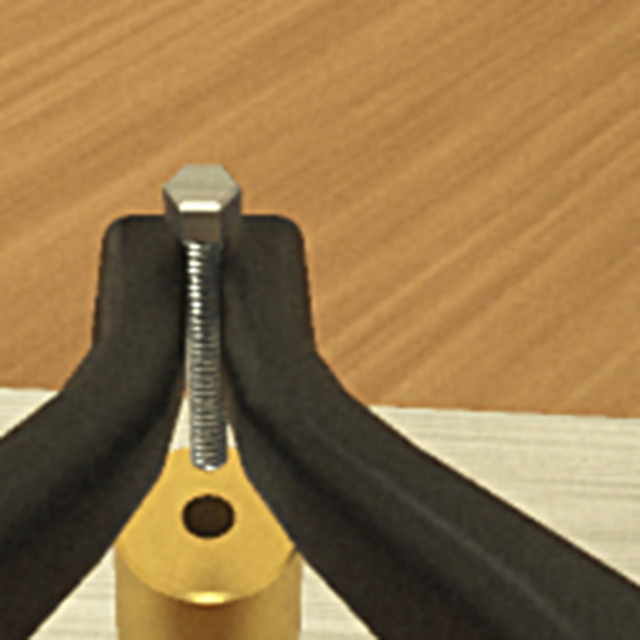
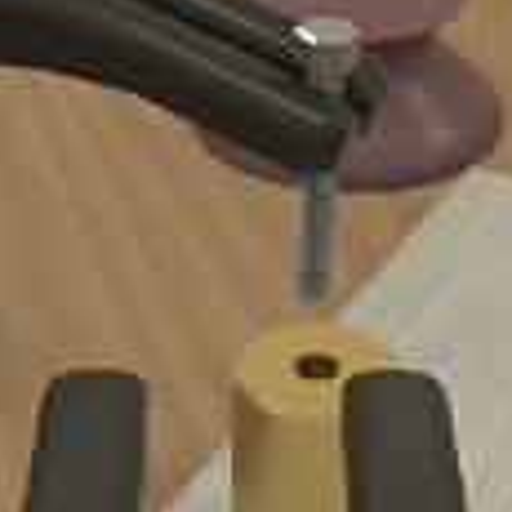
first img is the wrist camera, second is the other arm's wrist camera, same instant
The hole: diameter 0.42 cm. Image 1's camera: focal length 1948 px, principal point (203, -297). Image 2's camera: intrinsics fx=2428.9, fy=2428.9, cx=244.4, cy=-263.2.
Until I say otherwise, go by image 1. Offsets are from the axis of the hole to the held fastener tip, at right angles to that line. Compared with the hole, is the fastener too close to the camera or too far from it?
Too close

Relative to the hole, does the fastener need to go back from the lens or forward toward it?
Back from the lens, 0.6 mm.

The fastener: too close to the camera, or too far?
Too close

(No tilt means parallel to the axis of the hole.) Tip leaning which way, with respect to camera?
Toward the camera.

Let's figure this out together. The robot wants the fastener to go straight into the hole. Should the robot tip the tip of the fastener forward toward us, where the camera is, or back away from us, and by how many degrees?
Back away from us, 2 degrees.
